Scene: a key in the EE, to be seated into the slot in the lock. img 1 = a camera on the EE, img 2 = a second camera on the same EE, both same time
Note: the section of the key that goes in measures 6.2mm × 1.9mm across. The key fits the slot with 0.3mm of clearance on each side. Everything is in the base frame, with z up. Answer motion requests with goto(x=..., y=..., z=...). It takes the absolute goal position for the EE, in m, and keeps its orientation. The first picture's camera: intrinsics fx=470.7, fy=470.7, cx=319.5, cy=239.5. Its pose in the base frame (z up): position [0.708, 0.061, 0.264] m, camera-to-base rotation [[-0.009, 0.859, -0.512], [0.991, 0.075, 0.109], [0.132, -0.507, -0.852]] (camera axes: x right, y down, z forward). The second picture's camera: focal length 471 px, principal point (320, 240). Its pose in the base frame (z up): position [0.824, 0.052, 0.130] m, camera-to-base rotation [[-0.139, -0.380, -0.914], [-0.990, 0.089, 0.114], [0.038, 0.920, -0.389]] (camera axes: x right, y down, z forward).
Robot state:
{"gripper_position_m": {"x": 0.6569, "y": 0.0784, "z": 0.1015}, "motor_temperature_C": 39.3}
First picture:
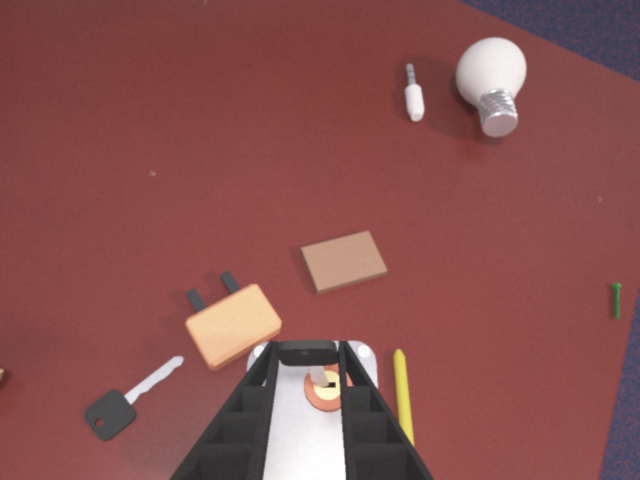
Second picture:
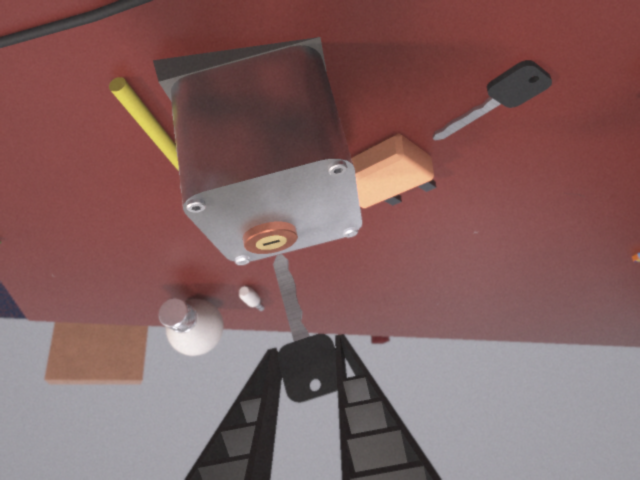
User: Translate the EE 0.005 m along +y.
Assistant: goto(x=0.6569, y=0.0834, z=0.1015)
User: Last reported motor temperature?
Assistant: 39.3 C
